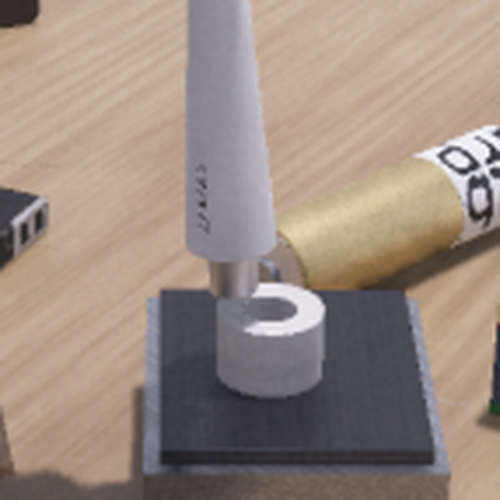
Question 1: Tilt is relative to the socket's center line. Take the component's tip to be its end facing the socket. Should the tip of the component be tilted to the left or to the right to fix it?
The tip should be tilted to the left.
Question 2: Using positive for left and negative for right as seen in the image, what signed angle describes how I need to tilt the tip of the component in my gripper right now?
3°
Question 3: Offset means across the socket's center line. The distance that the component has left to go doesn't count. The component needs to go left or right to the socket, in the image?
Right
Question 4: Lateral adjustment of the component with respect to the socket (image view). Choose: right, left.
Right
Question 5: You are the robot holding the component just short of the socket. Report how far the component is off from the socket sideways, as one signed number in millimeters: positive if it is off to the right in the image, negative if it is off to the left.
-4 mm
